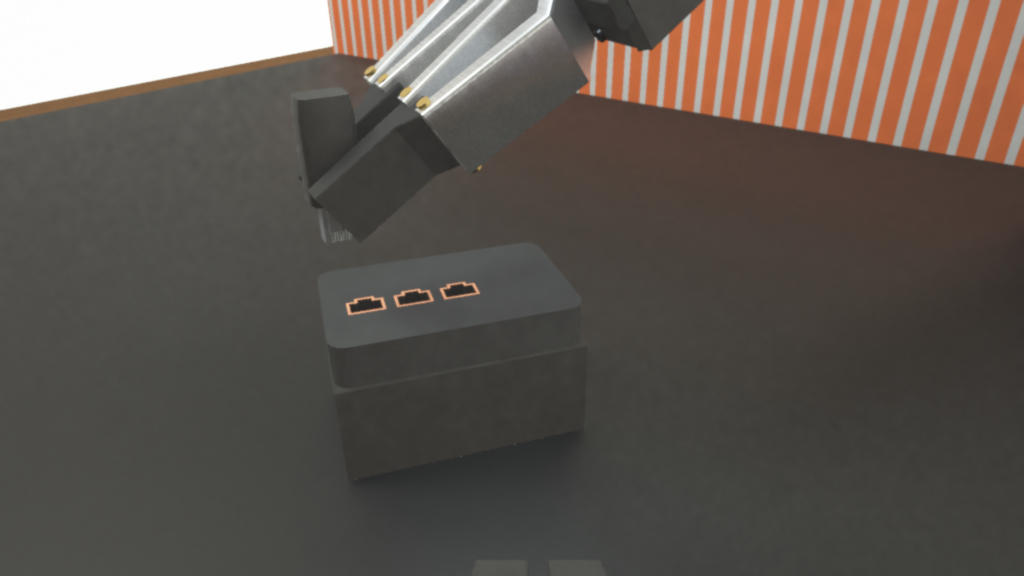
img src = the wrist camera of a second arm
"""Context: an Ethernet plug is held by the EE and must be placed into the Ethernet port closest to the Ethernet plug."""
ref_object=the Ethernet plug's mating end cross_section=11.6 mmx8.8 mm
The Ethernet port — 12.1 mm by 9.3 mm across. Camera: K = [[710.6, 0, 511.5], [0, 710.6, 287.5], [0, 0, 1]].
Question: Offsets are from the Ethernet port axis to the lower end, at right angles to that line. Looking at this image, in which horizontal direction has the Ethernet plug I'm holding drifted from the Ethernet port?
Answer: To the left.

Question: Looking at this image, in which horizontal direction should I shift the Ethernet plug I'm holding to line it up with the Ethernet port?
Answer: To the right.

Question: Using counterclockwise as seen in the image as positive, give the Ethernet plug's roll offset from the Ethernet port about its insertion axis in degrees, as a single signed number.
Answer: 10.1
